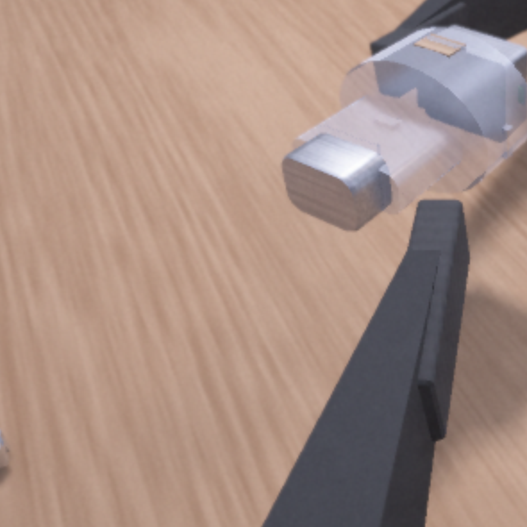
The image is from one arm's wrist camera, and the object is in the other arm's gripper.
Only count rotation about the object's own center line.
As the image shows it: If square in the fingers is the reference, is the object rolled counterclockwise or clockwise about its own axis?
clockwise
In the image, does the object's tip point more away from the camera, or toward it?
toward
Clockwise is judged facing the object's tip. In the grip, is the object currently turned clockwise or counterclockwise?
clockwise
